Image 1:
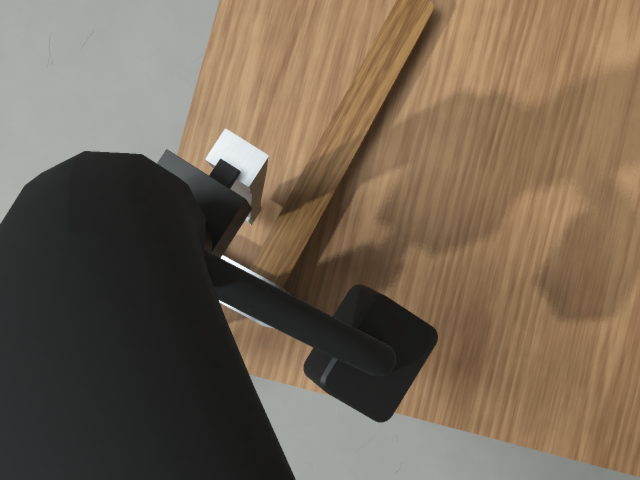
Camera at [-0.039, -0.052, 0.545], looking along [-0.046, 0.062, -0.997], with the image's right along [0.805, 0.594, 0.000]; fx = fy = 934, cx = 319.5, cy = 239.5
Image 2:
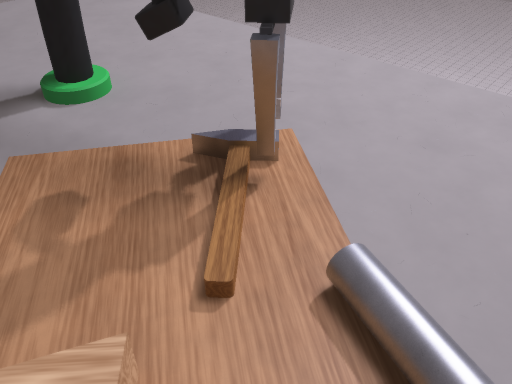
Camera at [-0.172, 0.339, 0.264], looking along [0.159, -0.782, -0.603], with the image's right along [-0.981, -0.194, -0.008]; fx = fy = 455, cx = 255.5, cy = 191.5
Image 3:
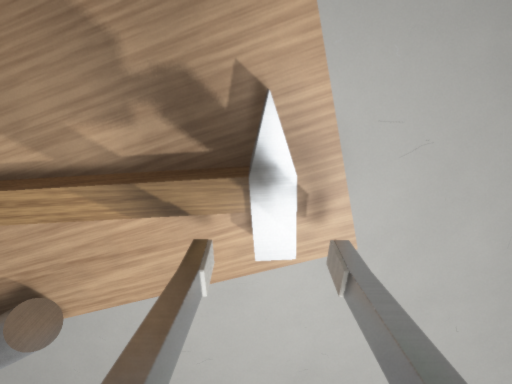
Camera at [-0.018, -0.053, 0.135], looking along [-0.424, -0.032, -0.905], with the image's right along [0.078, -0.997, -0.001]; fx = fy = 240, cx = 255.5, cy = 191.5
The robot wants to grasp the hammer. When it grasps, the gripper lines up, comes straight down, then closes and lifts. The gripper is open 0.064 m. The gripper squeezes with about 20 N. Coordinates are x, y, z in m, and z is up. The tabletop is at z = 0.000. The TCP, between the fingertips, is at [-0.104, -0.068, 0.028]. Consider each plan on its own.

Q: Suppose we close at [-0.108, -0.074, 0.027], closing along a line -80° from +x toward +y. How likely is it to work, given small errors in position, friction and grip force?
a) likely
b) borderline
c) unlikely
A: c

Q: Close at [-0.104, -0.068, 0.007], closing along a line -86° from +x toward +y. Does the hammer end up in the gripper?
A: Yes.

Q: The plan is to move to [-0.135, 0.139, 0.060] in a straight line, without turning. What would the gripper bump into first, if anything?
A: Nothing

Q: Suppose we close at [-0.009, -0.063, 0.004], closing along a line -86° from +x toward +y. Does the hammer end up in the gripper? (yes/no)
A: no
